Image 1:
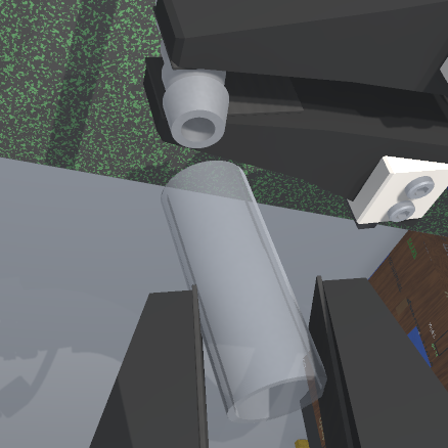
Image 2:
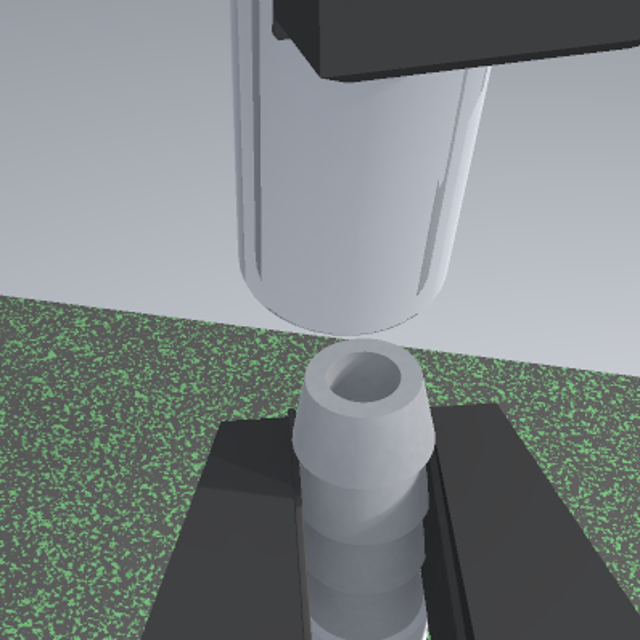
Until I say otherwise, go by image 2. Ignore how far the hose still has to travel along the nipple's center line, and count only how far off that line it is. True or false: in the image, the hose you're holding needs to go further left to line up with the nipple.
False

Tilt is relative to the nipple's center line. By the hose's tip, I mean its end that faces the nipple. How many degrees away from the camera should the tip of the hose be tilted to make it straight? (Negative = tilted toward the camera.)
-11.6°

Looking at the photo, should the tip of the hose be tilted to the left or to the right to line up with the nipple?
To the right.
